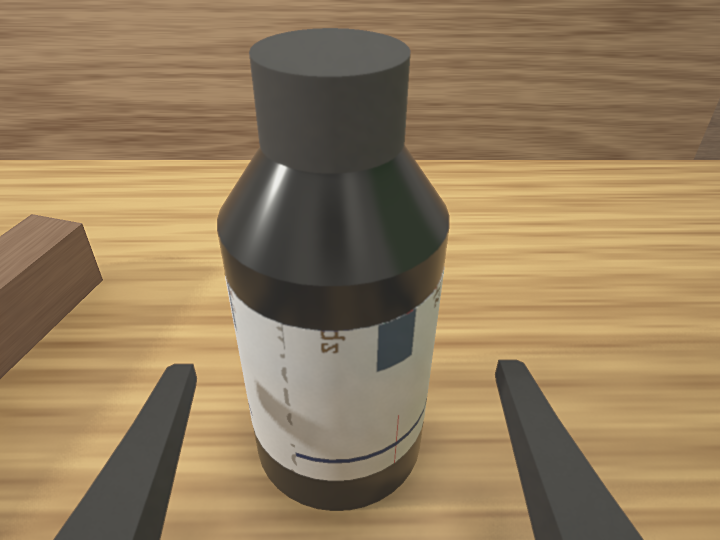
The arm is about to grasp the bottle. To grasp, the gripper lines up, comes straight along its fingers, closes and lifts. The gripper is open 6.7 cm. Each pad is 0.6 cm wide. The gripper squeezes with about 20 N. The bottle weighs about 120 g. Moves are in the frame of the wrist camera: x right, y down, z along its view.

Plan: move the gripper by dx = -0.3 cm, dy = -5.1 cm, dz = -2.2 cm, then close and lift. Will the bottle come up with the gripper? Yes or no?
Yes

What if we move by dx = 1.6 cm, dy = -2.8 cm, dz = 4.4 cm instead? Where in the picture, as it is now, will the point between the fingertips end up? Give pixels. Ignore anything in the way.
(404, 248)

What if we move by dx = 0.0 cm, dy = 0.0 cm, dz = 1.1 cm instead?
(348, 360)

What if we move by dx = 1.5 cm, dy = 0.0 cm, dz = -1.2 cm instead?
(422, 380)

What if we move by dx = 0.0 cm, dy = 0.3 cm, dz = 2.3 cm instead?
(349, 365)

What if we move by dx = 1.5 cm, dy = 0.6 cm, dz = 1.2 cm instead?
(409, 384)

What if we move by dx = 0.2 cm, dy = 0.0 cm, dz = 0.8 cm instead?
(358, 363)
